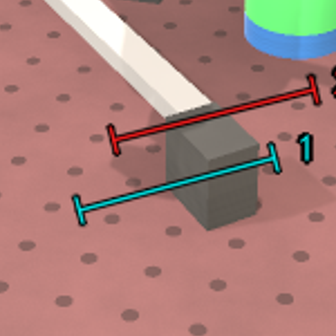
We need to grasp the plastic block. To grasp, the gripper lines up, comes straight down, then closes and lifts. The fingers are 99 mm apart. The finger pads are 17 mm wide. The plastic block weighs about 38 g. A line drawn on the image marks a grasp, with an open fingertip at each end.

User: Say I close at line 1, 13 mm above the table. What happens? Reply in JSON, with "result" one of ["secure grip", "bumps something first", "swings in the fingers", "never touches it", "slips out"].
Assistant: {"result": "secure grip"}
